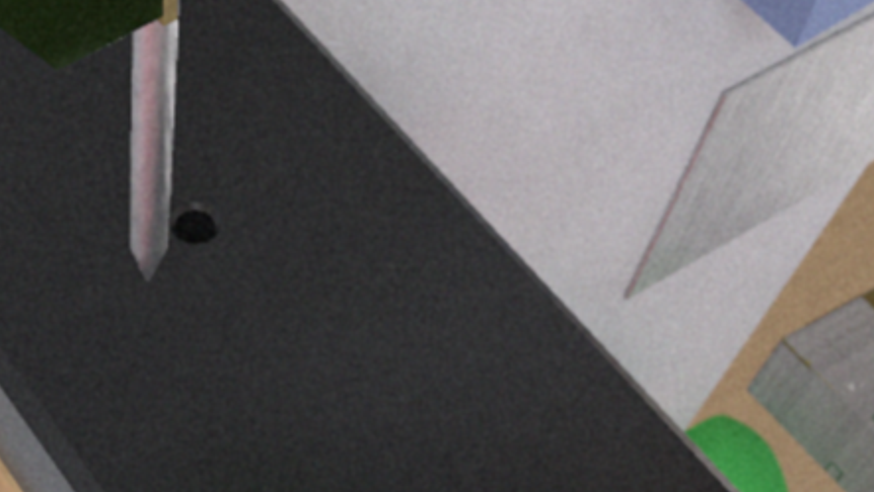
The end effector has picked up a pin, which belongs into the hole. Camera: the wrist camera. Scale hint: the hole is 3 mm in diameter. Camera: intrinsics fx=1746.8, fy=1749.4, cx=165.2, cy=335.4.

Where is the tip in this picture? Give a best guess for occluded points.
x=147, y=279

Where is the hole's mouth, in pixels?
x=195, y=223

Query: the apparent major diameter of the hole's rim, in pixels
41 px

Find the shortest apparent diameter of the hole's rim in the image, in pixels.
33 px

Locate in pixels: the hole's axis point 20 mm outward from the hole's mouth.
x=202, y=34

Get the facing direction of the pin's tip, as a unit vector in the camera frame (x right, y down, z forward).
[-0.03, 0.59, 0.81]

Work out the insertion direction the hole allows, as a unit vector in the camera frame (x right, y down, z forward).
[-0.01, 0.53, 0.85]

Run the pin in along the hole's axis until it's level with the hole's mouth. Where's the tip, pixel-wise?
x=148, y=329

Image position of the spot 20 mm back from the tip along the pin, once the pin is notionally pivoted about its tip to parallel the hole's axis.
x=147, y=80

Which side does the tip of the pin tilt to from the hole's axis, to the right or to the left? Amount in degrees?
Left, 1°

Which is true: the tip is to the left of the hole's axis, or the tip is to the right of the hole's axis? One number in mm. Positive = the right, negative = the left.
-3

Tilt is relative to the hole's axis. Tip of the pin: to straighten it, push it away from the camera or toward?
Away

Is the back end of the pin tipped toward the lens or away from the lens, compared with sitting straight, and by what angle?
Away from the lens, 4°

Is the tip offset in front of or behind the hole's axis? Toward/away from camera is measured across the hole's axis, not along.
In front

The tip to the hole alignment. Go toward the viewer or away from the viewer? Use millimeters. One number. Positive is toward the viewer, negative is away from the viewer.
-9
